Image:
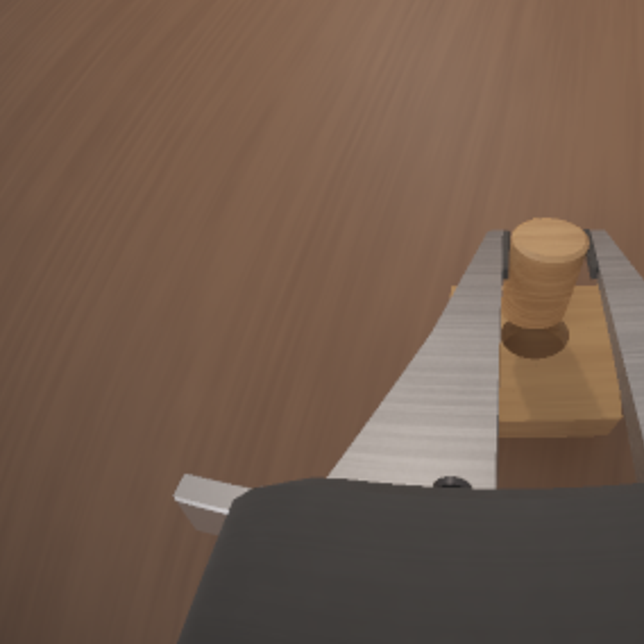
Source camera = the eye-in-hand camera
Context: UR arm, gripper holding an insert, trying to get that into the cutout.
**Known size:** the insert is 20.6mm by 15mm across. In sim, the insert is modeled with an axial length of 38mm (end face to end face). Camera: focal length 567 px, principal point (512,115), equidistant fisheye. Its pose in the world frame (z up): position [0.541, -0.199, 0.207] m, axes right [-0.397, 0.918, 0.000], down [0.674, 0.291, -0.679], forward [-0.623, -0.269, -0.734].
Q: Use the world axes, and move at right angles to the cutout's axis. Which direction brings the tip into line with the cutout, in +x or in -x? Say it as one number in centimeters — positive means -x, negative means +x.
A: -0.36
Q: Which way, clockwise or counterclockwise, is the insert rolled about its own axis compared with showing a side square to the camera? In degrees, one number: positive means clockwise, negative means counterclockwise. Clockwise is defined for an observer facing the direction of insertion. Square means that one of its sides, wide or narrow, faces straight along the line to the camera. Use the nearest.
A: -14
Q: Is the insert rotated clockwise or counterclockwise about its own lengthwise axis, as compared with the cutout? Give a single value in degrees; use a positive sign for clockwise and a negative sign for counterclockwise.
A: 0
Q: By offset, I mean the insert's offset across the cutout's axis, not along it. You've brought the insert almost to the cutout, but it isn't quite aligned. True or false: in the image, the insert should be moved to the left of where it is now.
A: False
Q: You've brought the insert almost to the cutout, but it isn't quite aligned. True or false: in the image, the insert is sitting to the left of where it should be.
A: True
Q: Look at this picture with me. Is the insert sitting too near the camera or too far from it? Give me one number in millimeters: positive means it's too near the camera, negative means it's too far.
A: -4.2 mm
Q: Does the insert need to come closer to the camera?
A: Yes.
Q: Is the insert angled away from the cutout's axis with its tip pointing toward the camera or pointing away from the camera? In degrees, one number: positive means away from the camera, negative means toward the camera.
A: -8
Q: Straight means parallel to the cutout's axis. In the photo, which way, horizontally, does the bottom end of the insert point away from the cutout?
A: Left
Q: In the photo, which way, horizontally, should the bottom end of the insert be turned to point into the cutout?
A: Right
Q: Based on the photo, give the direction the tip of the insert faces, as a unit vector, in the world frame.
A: [0.15, -0.05, -0.99]
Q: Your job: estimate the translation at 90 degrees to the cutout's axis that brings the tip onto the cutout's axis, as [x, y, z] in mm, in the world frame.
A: [3.6, 2.7, 0.0]
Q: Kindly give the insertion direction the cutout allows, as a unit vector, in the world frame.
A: [0.00, 0.00, -1.00]
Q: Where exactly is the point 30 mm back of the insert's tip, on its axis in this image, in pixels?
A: (547,254)
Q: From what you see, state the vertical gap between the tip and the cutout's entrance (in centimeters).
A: 1.10 cm
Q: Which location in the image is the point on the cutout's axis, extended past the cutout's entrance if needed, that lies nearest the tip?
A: (536,322)
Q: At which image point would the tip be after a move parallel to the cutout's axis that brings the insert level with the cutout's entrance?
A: (531,322)
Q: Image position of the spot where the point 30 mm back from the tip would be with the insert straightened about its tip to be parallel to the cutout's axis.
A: (535,266)
